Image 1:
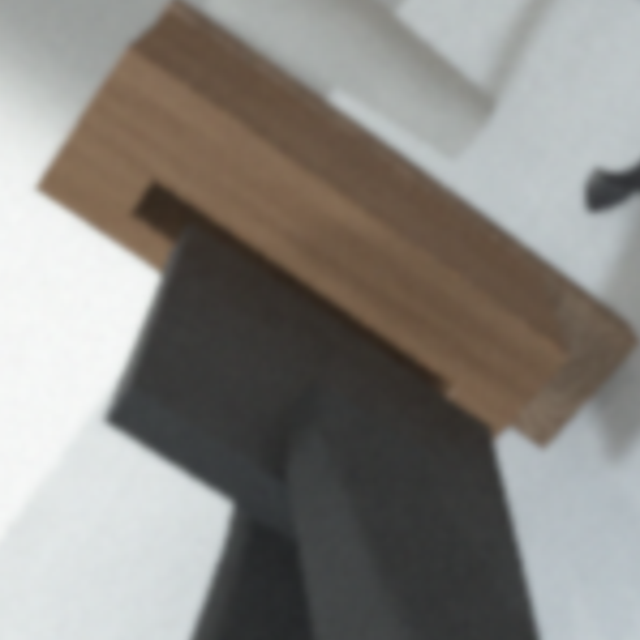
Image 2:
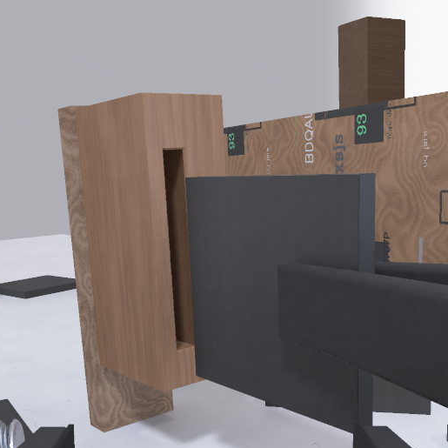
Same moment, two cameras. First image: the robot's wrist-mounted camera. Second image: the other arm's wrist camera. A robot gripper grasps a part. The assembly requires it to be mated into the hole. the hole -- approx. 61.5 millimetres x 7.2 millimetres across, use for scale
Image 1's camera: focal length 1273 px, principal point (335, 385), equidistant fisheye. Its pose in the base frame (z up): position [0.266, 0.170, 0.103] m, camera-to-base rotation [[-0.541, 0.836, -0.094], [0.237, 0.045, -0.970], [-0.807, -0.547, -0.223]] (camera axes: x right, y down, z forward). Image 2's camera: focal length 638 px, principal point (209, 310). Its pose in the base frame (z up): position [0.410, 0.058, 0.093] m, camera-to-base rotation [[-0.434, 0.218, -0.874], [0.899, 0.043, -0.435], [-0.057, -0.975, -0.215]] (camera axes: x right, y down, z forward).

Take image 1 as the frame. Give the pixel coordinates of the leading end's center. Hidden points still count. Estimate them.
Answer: (335, 340)
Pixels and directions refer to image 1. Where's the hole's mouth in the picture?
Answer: (296, 302)
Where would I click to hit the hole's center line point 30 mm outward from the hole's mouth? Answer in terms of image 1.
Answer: (284, 375)
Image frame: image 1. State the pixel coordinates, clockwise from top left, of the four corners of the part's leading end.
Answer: (190, 222), (491, 426), (469, 451), (170, 250)
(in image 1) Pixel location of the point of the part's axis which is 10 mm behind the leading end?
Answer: (334, 365)
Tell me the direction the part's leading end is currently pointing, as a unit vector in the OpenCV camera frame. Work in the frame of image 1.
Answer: [0.00, -0.41, 0.91]
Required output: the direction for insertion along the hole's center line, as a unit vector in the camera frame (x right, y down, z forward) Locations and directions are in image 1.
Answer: [0.03, -0.42, 0.91]
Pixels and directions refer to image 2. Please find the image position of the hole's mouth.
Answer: (180, 252)
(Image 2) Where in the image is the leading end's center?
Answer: (198, 278)
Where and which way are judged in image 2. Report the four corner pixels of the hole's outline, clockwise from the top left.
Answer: (163, 149), (183, 149), (196, 346), (177, 350)
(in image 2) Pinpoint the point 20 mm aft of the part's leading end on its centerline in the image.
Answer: (242, 286)
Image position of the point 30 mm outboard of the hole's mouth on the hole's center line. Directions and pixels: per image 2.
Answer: (244, 259)
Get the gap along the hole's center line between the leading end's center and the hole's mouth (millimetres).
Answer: 7 mm
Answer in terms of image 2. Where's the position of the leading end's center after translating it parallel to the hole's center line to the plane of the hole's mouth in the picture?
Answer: (184, 276)
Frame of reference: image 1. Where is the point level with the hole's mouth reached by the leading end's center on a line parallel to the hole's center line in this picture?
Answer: (336, 324)
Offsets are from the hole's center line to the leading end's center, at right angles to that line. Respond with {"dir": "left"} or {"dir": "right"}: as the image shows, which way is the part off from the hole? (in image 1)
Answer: {"dir": "right"}
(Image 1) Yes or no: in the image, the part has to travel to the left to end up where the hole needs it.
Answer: Yes
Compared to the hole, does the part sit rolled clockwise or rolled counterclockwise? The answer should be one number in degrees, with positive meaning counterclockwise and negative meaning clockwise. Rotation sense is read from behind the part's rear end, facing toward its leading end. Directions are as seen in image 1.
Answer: 0
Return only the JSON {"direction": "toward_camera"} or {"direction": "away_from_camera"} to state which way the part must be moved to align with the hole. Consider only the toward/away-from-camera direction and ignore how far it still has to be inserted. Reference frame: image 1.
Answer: {"direction": "toward_camera"}
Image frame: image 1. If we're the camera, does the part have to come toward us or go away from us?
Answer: toward us
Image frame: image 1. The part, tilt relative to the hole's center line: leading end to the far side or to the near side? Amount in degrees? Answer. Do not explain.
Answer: far side, 1°
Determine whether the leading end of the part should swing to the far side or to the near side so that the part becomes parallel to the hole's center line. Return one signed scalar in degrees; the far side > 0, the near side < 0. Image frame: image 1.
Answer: -1
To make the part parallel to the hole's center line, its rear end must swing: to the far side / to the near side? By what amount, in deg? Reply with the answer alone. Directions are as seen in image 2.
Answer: near side, 1°
